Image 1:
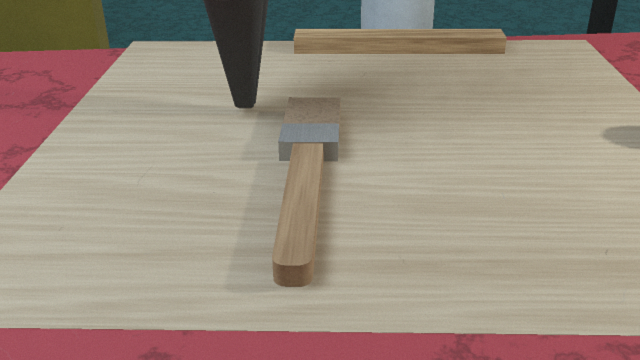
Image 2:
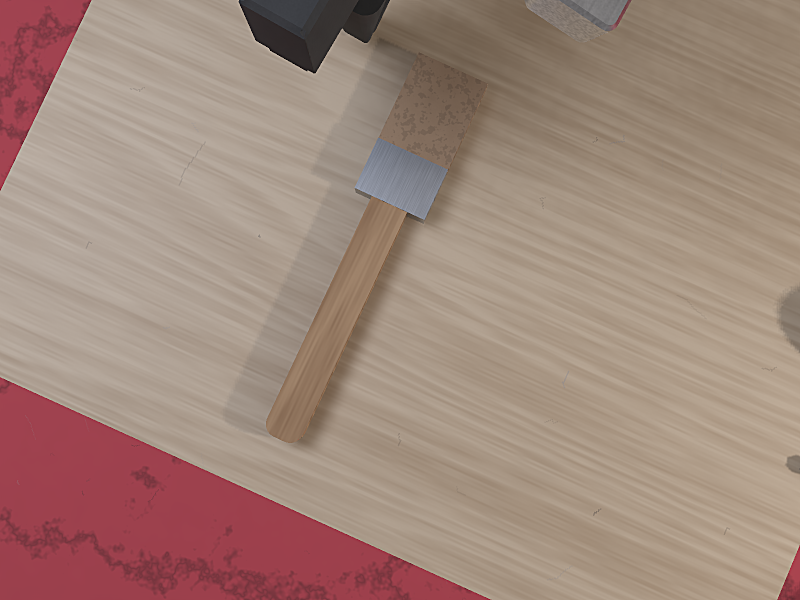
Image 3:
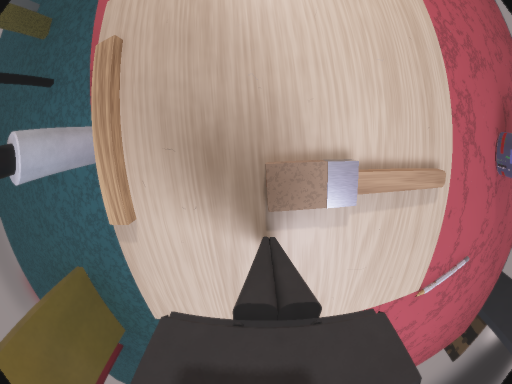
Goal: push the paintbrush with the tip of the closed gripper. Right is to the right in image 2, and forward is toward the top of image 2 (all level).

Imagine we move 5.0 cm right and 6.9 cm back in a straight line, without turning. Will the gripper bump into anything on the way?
Yes.
